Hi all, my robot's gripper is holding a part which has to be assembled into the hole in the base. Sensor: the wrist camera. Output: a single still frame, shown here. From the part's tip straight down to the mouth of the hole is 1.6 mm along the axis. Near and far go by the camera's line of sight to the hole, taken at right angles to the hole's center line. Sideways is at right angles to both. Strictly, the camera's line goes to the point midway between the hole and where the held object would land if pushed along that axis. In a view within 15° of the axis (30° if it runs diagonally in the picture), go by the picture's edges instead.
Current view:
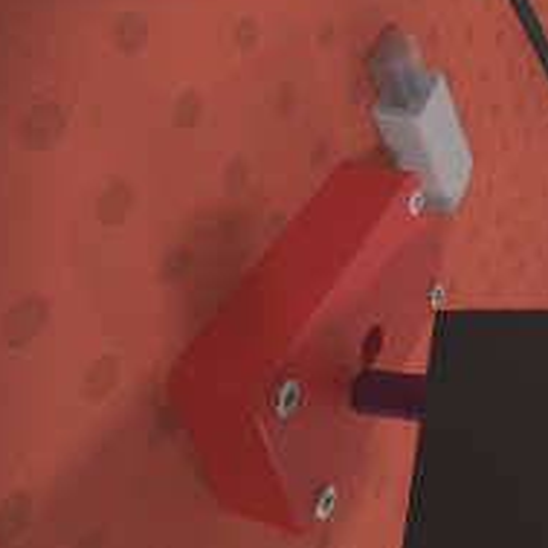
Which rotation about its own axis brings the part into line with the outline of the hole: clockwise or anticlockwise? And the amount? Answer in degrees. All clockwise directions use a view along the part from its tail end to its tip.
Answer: Unclear from this view: probably between 2 degrees clockwise and 27 degrees anticlockwise. A closer look or another angle would help.

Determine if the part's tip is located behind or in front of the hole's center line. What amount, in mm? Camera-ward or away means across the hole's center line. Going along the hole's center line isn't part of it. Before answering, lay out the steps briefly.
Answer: Tip at (360, 391), hole at (372, 346)
Gap along the axis ≈ 1.6 mm
Pushed straight in, it lands at (352, 389)
Its miss has a component of 6.9 px toward the viewer
Scale that way ≈ 2.29 px/mm
Offset = 6.9 / 2.29 = 3.0 mm
Final answer: In front, 3.0 mm

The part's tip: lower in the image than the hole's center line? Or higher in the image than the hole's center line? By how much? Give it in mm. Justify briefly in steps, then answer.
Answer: Tip at (360, 391), hole at (372, 346)
Gap along the axis ≈ 1.6 mm
Pushed straight in, it lands at (352, 389)
Its miss has a component of 45.9 px toward the bottom of the picture
Scale that way ≈ 5.75 px/mm
Offset = 45.9 / 5.75 = 8.0 mm
Final answer: Lower, 8.0 mm

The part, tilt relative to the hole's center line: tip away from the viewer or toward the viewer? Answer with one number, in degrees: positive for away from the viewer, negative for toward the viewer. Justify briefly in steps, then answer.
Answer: If it were straight, the part would be seen about 64° from end-on
It's seen about 57° from end-on
Its tail end leans 64 - 57 = 7° toward the viewer, so its tip points away from the viewer
Final answer: +7

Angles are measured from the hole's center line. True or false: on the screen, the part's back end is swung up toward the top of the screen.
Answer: True

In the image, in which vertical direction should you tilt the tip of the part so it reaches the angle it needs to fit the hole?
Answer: Up

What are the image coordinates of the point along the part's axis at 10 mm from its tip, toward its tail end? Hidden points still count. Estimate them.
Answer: (405, 396)

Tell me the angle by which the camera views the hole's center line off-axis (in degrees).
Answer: 64 degrees
